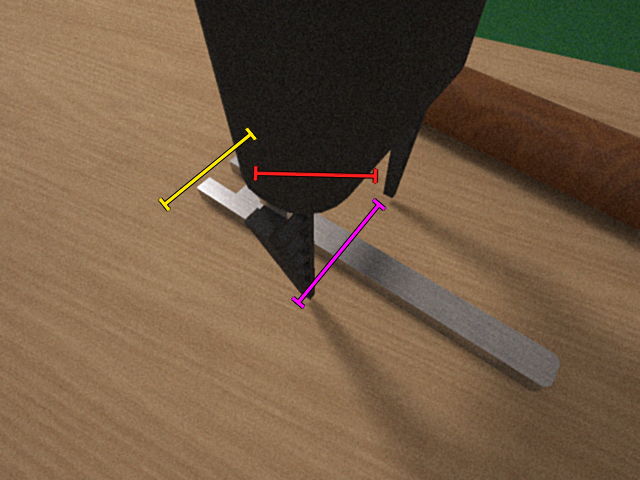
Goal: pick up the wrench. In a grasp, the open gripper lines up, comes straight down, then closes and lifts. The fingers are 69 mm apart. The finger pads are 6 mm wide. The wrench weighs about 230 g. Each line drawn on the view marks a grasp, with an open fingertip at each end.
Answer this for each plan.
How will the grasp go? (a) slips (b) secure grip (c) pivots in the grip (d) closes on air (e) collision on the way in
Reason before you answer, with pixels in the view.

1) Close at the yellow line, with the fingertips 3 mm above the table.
Open fingertips: (164, 204) and (250, 133)
Way in: clear.
Between the pads: nothing. They close 8 mm to the side of it.
Answer: d
